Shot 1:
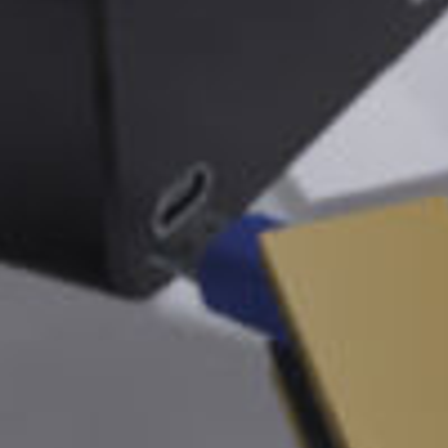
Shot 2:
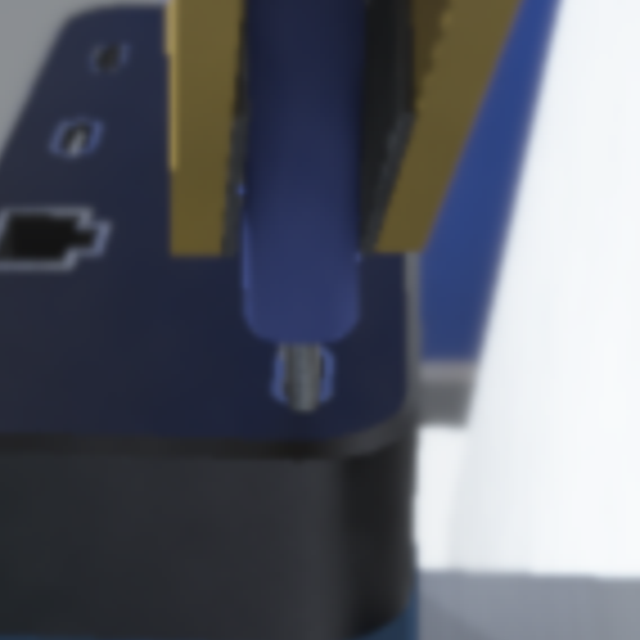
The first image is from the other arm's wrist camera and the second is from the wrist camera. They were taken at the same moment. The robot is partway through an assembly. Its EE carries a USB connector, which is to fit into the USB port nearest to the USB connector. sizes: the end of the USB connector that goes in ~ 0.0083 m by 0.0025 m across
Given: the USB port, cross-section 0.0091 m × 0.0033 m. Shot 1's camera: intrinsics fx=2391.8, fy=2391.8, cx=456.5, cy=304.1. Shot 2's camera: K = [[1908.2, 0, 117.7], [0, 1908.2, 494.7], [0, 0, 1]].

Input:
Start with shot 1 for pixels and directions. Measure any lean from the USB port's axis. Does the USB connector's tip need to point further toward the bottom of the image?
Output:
Yes

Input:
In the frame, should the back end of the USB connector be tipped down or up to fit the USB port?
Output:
up

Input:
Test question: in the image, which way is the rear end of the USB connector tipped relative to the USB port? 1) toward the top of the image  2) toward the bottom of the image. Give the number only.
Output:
2

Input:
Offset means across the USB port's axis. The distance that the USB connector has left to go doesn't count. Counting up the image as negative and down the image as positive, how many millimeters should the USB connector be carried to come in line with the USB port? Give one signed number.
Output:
-4 mm

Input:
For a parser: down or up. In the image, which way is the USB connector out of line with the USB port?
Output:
down

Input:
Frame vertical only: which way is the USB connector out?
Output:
Toward the bottom

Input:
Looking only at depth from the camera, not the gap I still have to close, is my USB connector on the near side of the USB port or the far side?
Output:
It's on the near side.

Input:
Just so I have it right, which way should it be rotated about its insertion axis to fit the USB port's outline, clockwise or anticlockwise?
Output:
Clockwise

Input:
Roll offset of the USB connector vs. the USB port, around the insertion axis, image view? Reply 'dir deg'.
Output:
ccw 6

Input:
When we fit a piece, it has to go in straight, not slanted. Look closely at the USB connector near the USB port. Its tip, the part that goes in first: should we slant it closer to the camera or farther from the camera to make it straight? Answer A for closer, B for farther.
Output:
A
